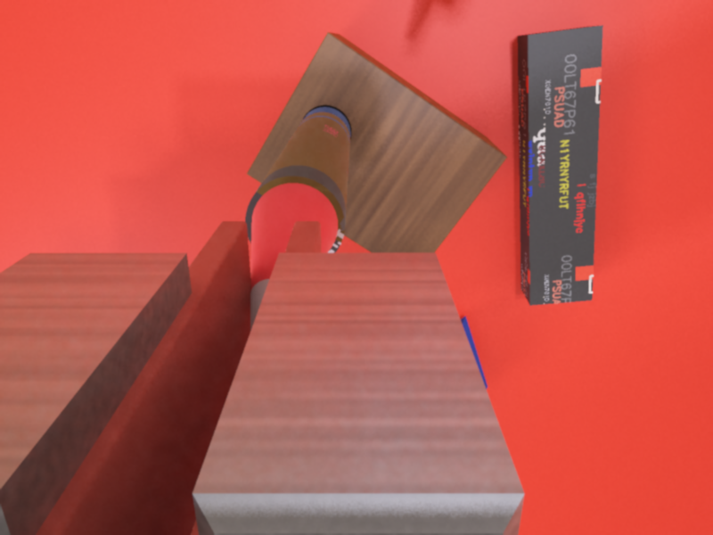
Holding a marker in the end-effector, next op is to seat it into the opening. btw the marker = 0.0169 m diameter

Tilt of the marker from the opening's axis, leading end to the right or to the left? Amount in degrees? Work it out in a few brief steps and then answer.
Leading end at (325,132)
50 mm back along its center line: (314,164)
If it were straight, that would be at (303,163)
The difference has a component of 11.6 px to the right
At about 3.99 px/mm, that's 11.6 / 3.99 = 2.9 mm
Its back end leans asin(2.9 / 50) = 3° that way, so its leading end points to the left
=> 3° left
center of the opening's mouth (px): (325,131)
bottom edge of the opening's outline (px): (326,157)
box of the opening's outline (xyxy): [300, 104, 351, 157]
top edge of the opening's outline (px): (325,104)
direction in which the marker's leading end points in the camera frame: [0.00, -0.38, 0.92]
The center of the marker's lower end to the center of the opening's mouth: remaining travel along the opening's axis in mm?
Hard to tell from nearly end-on: about 0 to 10 mm. A look from the side would settle it.
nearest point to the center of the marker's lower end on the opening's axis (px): (325,132)
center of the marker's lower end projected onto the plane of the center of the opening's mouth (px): (325,132)
